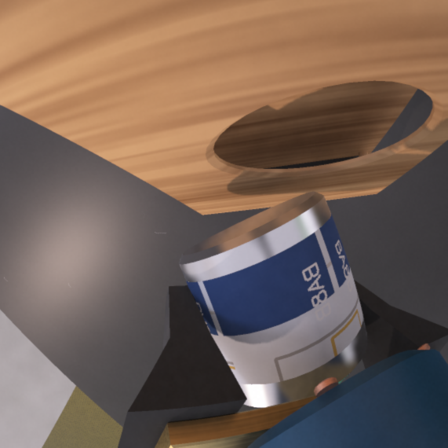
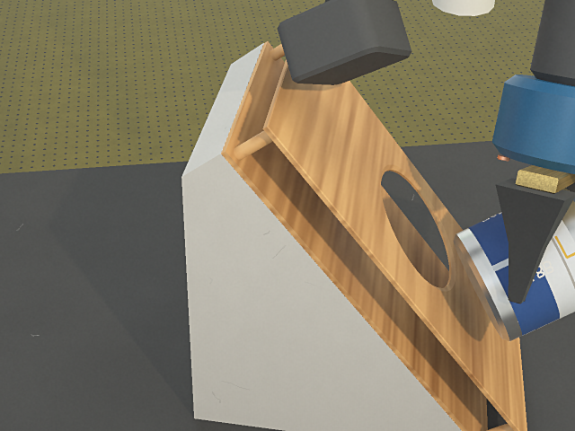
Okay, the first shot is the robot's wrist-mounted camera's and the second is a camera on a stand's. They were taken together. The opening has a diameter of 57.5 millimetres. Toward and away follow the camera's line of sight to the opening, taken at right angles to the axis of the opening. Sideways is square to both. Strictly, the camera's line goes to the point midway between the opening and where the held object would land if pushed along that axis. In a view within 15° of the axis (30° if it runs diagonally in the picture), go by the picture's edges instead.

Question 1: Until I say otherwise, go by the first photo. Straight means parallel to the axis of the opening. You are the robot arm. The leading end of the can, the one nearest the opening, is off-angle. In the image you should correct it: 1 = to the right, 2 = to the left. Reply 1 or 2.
1
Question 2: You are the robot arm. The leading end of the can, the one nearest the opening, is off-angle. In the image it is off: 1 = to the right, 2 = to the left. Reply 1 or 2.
2
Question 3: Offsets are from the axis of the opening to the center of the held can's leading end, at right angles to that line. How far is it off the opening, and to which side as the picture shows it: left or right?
25.2 mm to the left
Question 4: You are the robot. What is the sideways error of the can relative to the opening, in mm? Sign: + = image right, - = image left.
-25.2 mm
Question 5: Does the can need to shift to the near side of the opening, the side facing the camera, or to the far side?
near
